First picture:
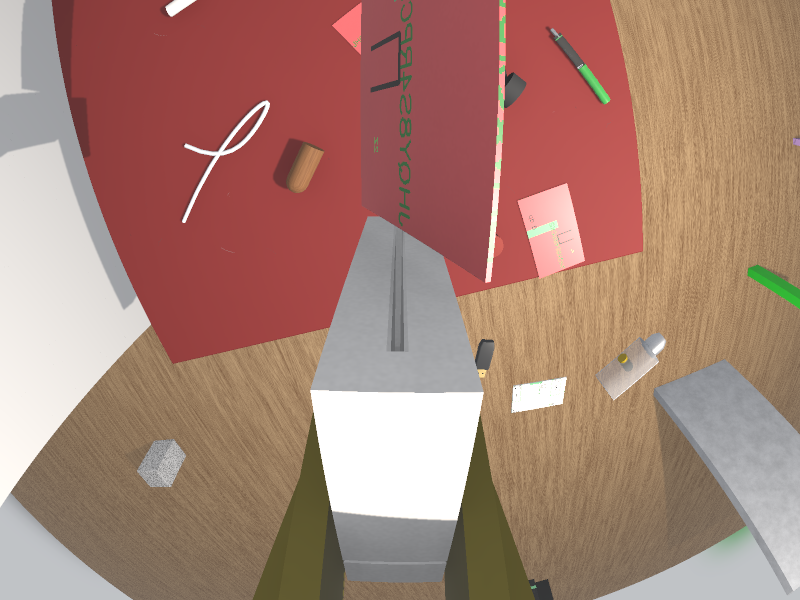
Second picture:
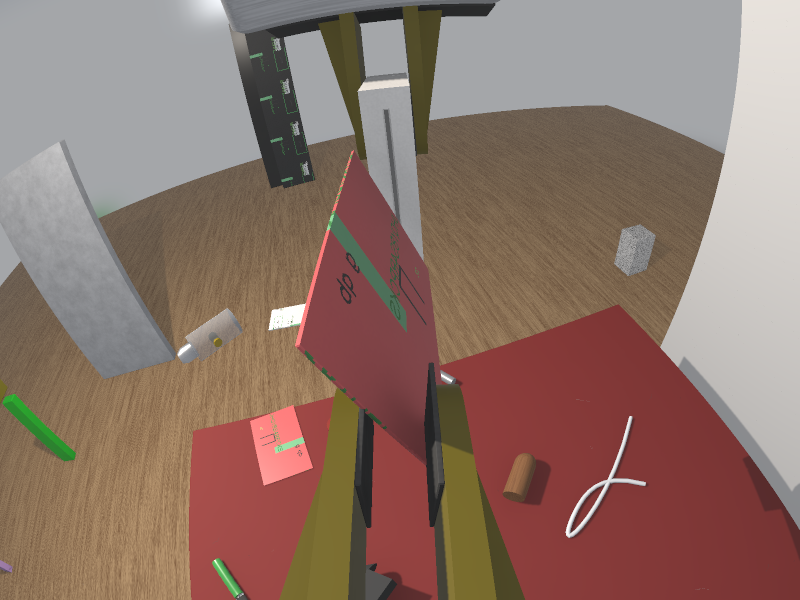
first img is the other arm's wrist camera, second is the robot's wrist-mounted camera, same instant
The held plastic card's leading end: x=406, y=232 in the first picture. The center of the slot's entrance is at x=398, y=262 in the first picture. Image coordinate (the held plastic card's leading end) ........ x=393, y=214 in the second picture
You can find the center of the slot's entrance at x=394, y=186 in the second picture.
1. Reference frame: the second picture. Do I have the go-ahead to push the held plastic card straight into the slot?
Not yet. Turn the held plastic card 23.1° clockwise, as seen from its tail end. Shift the held plastic card 9.3 mm to the near side. Then slide it straight in.

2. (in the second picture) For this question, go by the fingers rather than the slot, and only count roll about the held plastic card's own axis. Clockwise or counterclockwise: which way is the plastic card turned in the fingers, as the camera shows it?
counterclockwise

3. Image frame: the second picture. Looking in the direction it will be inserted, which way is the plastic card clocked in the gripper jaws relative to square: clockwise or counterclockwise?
Counterclockwise
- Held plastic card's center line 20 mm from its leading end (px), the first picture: x=408, y=127
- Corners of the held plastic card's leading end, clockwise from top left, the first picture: x=363, y=207, x=366, y=206, x=484, y=279, x=479, y=280
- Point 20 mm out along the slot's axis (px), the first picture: x=400, y=144
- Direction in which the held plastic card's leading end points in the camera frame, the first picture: [-0.01, 0.90, 0.44]
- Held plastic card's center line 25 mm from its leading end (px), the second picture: x=393, y=252
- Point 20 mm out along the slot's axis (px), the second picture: x=394, y=212
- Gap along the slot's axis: 2.9 mm
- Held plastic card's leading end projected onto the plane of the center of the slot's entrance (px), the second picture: x=393, y=210
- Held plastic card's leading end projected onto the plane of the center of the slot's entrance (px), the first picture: x=406, y=246

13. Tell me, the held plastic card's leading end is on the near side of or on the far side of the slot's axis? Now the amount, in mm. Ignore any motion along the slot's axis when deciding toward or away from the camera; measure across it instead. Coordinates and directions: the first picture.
Far side, 9.3 mm

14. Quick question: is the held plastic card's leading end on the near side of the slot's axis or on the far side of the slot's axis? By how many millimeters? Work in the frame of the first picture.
Far side, 9.3 mm
